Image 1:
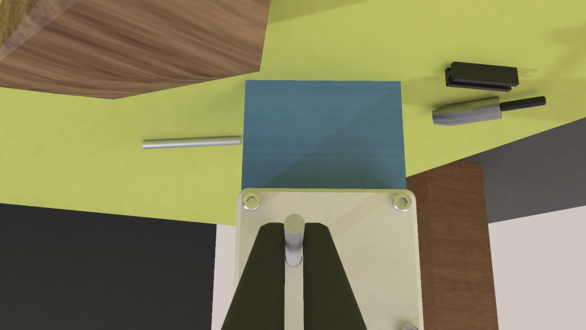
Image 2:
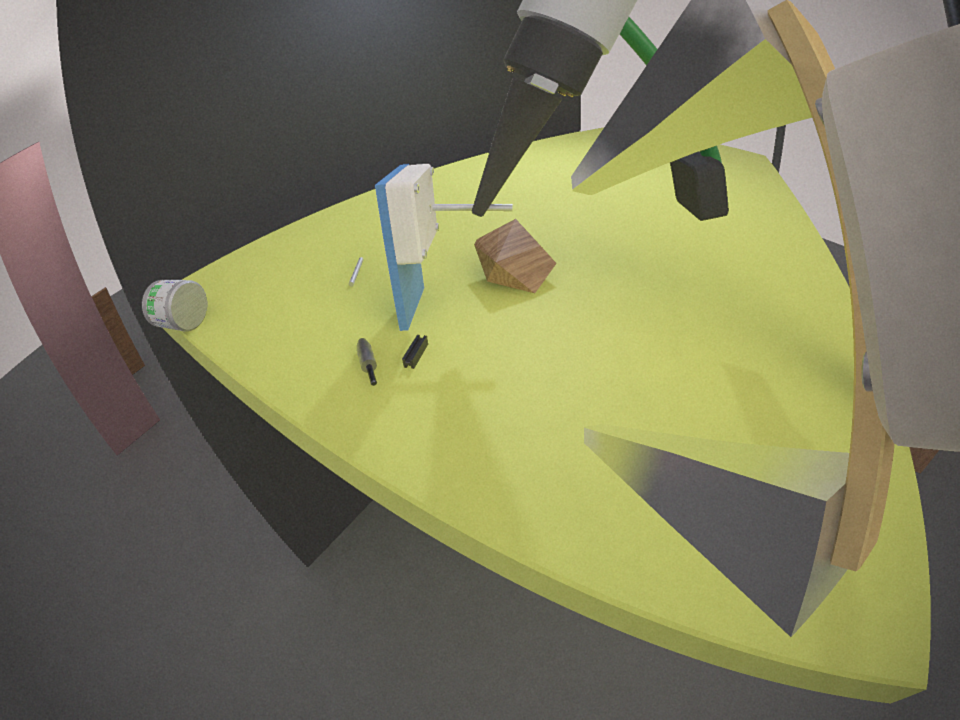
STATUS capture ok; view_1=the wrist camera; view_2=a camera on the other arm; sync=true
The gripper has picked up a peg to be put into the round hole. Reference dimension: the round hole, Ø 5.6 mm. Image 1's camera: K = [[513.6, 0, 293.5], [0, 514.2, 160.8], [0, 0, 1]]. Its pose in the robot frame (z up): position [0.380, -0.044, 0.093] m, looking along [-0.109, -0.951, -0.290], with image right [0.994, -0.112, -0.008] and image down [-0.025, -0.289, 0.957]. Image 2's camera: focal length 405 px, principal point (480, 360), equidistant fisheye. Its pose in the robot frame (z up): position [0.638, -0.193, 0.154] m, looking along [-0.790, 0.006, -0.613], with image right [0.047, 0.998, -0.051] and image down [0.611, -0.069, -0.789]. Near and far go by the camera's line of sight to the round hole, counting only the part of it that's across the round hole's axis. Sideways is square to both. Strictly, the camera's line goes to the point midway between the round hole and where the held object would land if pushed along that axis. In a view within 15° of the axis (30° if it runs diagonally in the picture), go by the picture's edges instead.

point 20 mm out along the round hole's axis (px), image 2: (458, 207)
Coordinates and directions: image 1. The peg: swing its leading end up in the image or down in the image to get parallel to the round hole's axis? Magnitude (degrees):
up, 2 degrees
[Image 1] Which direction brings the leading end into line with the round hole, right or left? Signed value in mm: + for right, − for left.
0
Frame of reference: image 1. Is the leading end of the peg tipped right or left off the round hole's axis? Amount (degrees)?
0 degrees
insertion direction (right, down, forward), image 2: [-1.00, 0.00, 0.08]
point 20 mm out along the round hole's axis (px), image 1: (293, 250)
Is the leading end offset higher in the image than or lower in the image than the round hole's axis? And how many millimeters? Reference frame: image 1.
lower, 1 mm
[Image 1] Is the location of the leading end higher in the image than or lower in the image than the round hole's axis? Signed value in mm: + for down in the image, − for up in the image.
1
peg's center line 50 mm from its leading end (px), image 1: (294, 228)
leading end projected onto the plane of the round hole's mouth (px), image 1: (293, 259)
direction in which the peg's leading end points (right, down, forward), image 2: [-1.00, -0.03, 0.06]
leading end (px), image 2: (433, 207)
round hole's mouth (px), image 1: (293, 257)
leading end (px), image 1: (293, 258)
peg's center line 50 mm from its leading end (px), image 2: (504, 207)
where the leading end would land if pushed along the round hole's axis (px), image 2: (430, 207)
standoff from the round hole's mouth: 2 mm
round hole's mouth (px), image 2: (430, 208)
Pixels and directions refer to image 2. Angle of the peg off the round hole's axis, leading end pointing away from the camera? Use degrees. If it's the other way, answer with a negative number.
0
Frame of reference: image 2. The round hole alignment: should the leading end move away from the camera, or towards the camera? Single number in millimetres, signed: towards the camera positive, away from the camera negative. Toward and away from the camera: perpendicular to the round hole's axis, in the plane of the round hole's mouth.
0
